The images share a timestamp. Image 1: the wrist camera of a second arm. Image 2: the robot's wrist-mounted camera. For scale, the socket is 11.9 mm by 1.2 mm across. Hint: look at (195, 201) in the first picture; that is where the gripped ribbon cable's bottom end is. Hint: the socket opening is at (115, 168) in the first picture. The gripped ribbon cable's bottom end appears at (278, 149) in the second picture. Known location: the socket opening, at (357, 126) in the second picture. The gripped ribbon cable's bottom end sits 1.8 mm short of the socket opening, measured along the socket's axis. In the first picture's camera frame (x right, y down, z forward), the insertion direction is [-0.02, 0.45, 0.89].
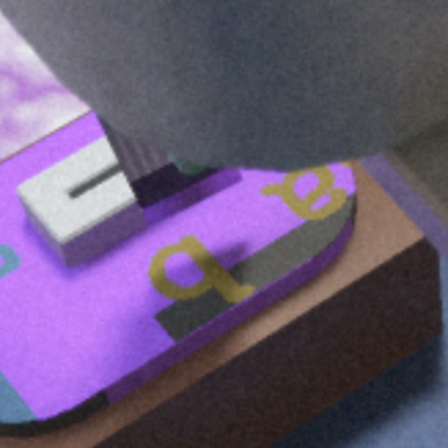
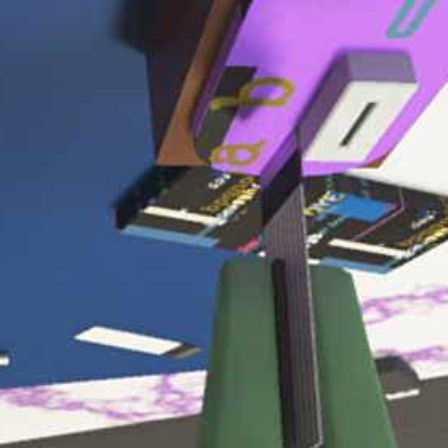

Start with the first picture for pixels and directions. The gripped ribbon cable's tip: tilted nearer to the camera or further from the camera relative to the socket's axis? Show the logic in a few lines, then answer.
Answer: Tip at (195, 201)
10 mm back along its center line: (177, 157)
If it were straight, that would be at (180, 142)
The difference has a component of 12.8 px nearer to the camera
At about 7.63 px/mm, that's 12.8 / 7.63 = 1.7 mm
Its back end leans asin(1.7 / 10) = 10° that way, so its tip points further from the camera
=> Further
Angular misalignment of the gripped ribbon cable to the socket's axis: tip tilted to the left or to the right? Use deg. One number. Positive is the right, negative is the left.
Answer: 4
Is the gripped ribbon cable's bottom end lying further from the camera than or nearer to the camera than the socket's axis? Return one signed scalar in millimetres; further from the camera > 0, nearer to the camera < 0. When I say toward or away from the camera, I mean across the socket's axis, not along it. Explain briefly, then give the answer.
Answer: The first picture: tip at (195, 201), socket at (115, 168)
The second picture: tip at (278, 149), socket at (357, 126)
Let g be the gap along the axis, d the offset away from the first picture's camera, and s the offset to the right in the first picture
s ≈ 7.4 mm
In the first picture it looks -5.5 mm out along the axis: 0.64 g + 0.77 d - 0.02 s = -5.5
In the second picture it looks 0.9 mm out along the axis: 0.87 g + 0.36 d + 0.33 s = 0.9
Solving: g = 1.7 mm, d = -8.3 mm
=> -8.3
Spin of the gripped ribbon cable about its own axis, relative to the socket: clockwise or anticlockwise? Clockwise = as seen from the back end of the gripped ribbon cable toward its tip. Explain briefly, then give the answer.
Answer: Across its tip, its midline runs from (148, 224) to (242, 178)
Matched to the socket, that would run from (152, 231) to (237, 171)
So it's rolled about 10° clockwise
=> Clockwise
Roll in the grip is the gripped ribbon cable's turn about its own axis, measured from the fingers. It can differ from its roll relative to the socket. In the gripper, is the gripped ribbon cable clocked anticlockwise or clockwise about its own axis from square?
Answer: Clockwise
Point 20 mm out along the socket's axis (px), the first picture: (77, 43)
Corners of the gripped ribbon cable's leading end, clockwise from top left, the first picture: (146, 222), (240, 176), (243, 180), (149, 227)
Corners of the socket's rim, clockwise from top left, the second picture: (369, 103), (377, 103), (346, 148), (338, 147)
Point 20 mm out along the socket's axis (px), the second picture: (383, 256)
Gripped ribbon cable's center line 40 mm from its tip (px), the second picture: (294, 416)
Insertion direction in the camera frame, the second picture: [-0.06, -0.89, 0.44]
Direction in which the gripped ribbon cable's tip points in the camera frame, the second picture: [0.05, -0.82, 0.57]
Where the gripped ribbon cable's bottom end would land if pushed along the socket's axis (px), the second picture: (277, 138)
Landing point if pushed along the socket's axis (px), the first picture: (197, 211)
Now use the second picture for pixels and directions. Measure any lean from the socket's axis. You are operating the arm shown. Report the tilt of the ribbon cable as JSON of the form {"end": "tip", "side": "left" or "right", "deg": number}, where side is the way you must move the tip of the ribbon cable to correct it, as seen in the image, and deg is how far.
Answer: {"end": "tip", "side": "left", "deg": 4}
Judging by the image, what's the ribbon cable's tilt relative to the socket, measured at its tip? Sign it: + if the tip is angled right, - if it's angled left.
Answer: 4°
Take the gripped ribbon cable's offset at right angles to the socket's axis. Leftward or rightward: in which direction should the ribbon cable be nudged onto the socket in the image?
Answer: Rightward
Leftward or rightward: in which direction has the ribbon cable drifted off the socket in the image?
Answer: Leftward
